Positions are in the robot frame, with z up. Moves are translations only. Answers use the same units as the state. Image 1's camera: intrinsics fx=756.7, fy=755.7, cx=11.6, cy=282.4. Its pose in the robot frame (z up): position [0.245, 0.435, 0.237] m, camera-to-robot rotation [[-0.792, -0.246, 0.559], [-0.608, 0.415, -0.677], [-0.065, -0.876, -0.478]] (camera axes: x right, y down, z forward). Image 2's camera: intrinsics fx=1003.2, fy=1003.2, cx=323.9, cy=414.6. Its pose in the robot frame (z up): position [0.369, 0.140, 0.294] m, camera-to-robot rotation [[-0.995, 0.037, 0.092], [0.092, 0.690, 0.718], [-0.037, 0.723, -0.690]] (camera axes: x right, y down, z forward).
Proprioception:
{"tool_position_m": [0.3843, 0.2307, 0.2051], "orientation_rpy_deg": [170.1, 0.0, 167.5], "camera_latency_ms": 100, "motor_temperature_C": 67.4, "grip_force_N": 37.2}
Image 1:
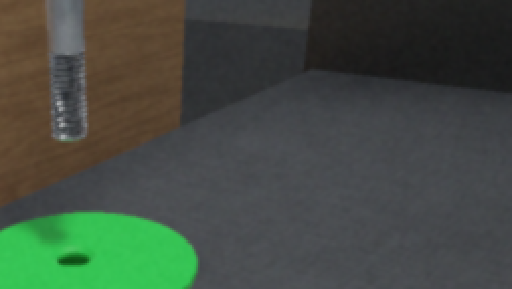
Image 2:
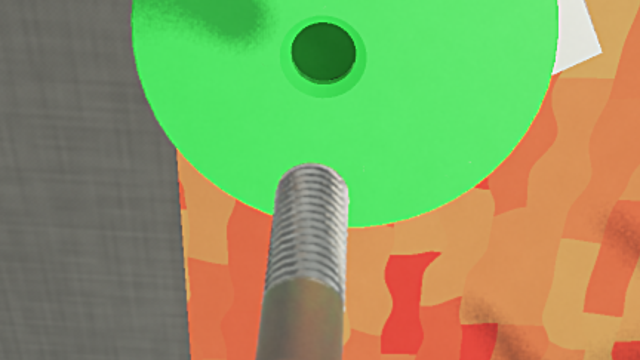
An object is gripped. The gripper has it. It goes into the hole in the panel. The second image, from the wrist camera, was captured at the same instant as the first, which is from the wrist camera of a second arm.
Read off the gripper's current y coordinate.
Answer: 0.2307
